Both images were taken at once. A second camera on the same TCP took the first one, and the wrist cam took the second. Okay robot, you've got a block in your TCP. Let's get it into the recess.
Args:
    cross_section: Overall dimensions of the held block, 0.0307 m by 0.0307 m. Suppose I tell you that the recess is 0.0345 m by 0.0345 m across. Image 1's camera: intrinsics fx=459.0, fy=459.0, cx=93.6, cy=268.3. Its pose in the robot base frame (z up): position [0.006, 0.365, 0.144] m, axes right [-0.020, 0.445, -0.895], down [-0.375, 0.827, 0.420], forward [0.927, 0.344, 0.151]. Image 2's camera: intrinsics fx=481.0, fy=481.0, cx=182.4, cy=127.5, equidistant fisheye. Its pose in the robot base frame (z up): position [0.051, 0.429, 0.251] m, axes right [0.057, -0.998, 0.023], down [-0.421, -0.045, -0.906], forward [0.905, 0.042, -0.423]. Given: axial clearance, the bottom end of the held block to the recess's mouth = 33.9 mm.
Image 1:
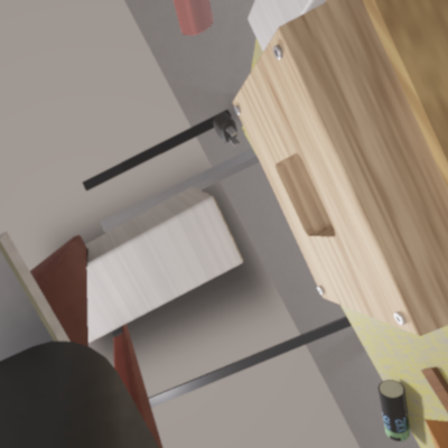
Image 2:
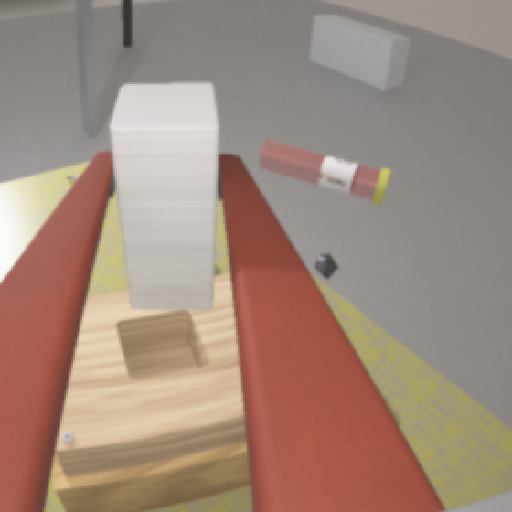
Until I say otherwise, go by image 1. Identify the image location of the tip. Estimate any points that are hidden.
(217, 222)
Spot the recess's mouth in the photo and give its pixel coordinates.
(303, 197)
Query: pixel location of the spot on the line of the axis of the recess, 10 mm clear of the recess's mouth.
(279, 208)
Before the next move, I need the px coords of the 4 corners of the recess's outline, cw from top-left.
(273, 164), (298, 151), (338, 237), (306, 236)
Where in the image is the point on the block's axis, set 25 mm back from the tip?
(164, 250)
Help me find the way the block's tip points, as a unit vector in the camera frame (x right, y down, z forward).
[0.88, -0.47, -0.10]
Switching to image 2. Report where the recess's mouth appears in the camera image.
(161, 342)
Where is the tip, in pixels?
(172, 281)
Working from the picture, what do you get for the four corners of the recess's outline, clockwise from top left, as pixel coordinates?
(114, 321), (188, 308), (211, 364), (129, 381)
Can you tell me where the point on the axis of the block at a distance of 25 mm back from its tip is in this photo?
(170, 234)
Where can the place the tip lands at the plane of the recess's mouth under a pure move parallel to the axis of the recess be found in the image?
(171, 336)
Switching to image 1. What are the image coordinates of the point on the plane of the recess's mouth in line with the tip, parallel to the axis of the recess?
(295, 186)
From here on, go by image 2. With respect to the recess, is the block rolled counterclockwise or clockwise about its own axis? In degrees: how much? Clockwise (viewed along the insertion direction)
16° clockwise
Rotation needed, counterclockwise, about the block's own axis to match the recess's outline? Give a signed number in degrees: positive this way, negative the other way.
16
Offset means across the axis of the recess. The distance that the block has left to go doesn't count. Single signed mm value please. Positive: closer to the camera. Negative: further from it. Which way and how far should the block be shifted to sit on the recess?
3.9
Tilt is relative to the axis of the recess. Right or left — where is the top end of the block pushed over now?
It is pushed over to the left.
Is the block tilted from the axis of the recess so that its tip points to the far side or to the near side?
far side
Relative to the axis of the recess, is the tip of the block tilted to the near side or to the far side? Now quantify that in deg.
4° to the far side
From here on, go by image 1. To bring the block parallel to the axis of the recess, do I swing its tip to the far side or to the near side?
near side
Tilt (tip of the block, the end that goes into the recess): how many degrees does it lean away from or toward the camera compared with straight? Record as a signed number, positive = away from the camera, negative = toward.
3°
